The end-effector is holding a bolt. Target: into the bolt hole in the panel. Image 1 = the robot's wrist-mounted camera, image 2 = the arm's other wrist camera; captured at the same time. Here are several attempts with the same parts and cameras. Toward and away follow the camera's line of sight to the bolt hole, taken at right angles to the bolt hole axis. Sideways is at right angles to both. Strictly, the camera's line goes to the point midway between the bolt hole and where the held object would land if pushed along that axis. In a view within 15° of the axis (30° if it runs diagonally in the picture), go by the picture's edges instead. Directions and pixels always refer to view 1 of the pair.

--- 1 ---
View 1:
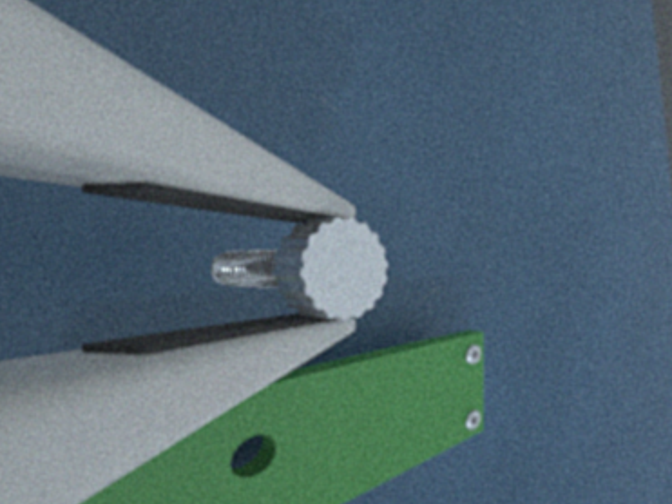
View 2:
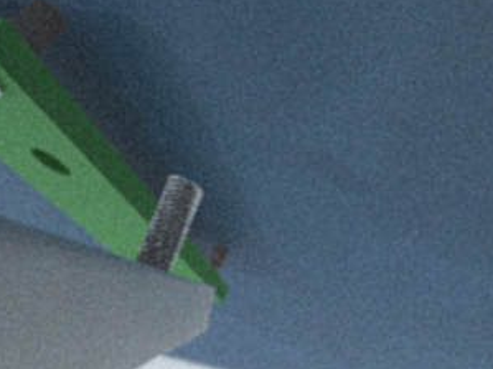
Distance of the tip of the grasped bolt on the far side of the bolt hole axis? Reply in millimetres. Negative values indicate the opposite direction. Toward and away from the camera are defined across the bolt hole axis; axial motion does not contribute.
-22.7

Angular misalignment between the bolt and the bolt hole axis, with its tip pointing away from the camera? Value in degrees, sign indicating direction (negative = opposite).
-6

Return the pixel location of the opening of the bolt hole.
[254, 455]

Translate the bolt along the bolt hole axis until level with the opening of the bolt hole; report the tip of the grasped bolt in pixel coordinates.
[228, 268]

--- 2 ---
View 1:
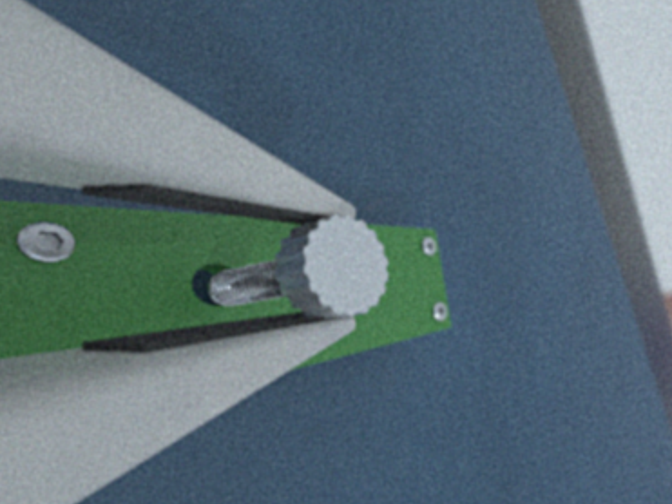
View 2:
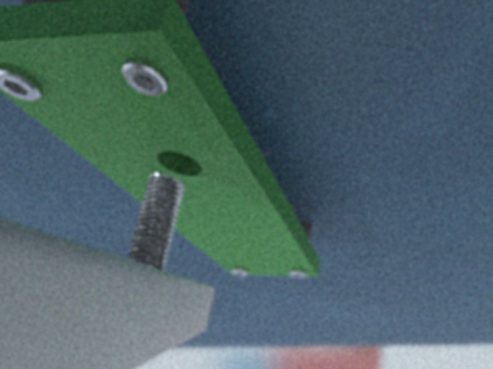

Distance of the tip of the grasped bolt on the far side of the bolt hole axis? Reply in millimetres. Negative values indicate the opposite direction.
-0.7

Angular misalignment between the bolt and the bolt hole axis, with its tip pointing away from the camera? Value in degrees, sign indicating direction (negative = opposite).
-1

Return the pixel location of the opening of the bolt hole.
[216, 284]

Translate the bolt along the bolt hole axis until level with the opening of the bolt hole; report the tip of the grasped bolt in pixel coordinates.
[214, 292]

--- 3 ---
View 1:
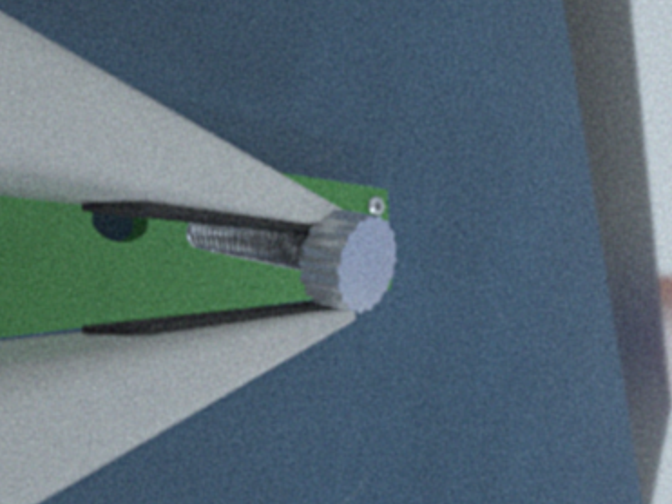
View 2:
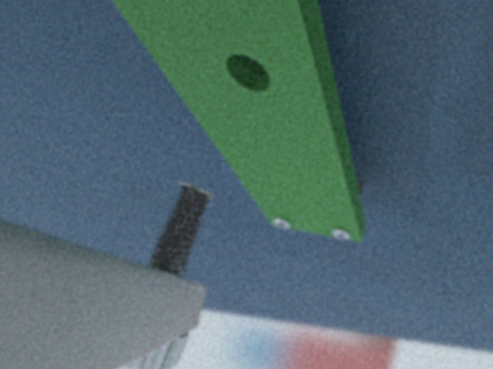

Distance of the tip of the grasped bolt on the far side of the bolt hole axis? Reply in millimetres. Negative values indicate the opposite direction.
+1.8

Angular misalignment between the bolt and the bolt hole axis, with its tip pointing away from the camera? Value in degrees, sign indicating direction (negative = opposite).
-14

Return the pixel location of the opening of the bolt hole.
[121, 220]

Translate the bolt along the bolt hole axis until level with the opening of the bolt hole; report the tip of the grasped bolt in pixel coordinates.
[138, 235]

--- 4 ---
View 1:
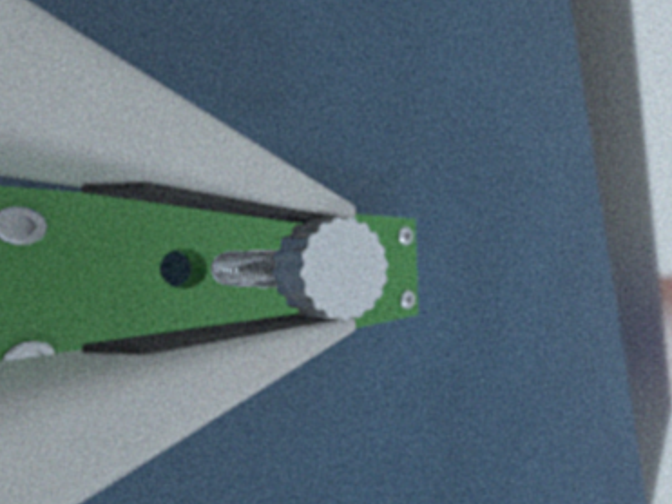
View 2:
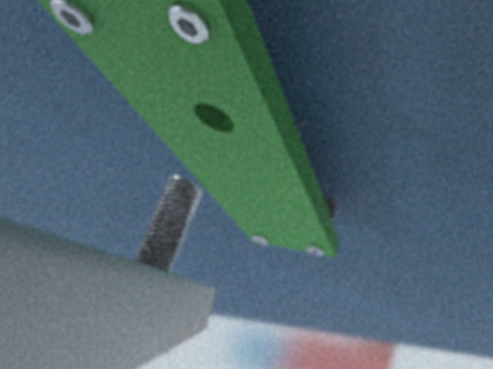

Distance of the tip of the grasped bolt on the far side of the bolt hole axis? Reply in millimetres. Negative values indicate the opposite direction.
0.0

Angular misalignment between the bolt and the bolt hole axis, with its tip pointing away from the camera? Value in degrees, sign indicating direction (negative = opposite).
0

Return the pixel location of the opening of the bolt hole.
[184, 268]

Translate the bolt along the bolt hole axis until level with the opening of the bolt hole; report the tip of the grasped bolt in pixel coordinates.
[184, 268]

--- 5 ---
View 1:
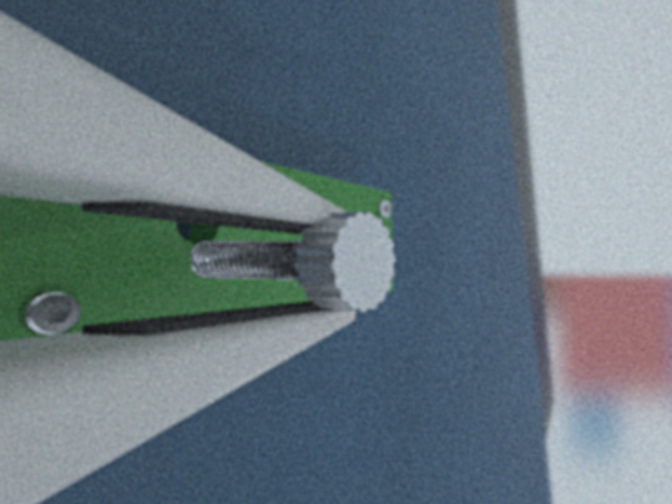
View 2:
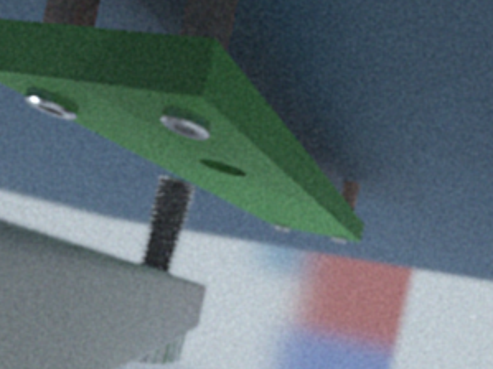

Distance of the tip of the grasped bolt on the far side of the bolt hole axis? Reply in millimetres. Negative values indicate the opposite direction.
-2.5

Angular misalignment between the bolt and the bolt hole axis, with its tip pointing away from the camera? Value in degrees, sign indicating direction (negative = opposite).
+3

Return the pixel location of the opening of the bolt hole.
[198, 222]

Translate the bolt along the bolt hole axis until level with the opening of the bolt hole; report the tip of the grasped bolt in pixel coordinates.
[186, 259]

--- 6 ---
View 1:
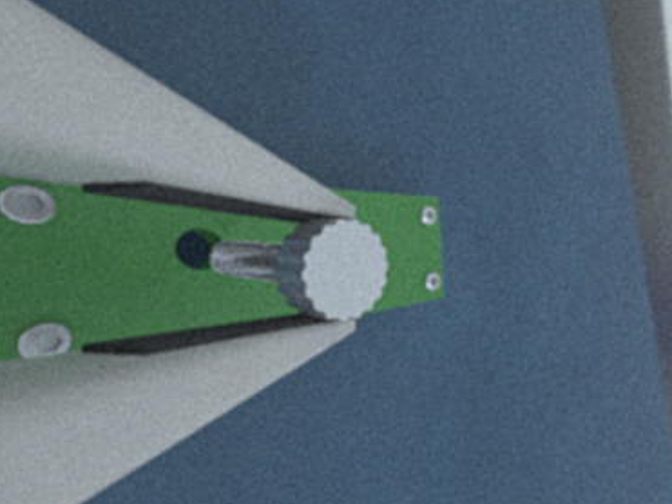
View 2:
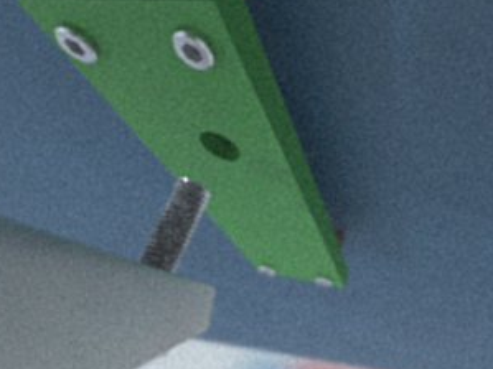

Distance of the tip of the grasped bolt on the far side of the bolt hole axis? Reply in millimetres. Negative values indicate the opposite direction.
+0.4

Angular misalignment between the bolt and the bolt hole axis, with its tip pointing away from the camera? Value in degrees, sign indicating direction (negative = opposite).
-4

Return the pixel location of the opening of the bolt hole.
[200, 249]

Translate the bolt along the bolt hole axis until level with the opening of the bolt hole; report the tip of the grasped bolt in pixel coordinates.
[204, 258]
